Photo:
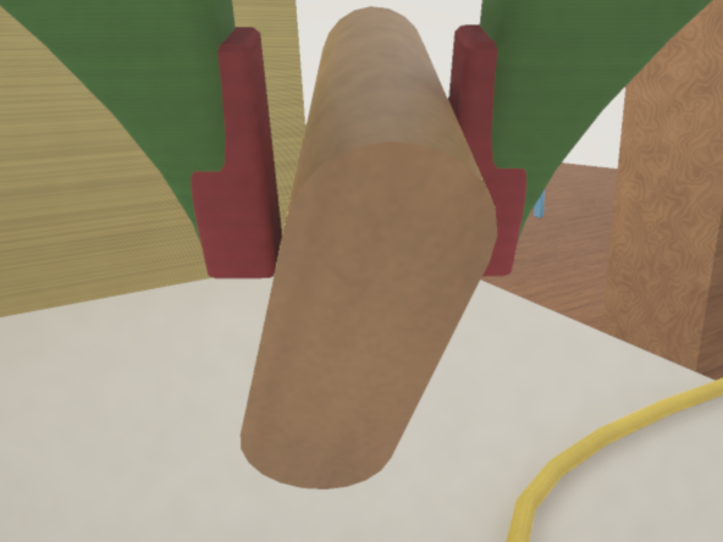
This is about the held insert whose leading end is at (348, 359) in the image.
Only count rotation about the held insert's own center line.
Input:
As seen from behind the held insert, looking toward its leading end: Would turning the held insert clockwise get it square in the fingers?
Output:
yes
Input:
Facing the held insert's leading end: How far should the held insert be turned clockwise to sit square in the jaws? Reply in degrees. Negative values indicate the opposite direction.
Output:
-15
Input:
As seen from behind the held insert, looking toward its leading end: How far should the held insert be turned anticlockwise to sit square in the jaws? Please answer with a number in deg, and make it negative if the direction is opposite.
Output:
-15
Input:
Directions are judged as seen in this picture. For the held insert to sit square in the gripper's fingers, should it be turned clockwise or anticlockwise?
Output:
anticlockwise
